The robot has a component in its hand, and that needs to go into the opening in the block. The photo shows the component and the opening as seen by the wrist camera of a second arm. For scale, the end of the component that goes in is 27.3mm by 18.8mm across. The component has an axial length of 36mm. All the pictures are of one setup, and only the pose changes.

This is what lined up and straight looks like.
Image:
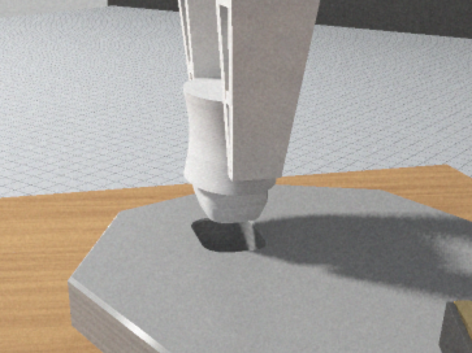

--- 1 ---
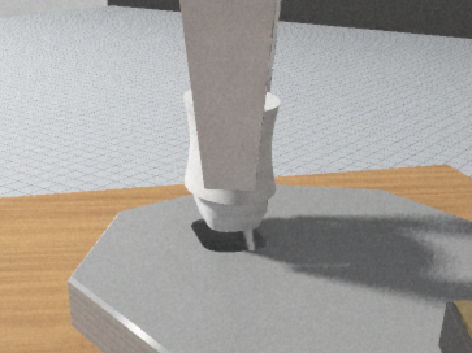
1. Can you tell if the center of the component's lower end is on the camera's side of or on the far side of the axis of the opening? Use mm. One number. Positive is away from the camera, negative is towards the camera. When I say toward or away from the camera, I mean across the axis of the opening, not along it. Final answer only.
-0.1
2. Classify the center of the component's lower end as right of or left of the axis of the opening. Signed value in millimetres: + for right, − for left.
0.0
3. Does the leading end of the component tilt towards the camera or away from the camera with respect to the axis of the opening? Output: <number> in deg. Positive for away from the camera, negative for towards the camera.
0
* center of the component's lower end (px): (229, 217)

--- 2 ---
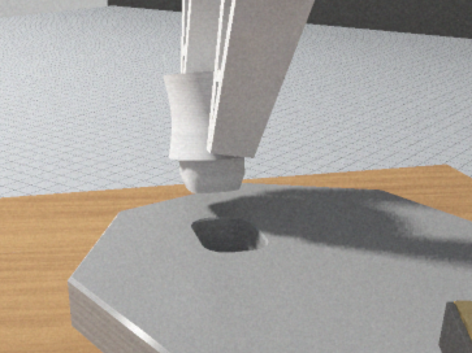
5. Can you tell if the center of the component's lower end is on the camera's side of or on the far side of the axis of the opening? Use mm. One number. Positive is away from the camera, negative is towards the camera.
18.6
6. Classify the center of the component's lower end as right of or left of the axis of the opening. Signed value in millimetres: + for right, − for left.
-5.3
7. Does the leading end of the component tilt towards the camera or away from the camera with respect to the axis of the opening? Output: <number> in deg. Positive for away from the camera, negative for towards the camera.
-12
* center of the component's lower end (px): (212, 188)

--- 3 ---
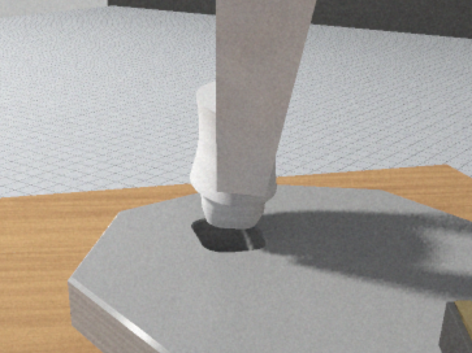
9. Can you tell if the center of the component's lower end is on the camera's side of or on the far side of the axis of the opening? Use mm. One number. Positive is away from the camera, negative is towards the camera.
6.3
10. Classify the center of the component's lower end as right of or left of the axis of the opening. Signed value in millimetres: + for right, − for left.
0.2
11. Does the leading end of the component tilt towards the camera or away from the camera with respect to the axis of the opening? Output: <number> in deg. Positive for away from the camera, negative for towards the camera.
5
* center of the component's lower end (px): (229, 212)
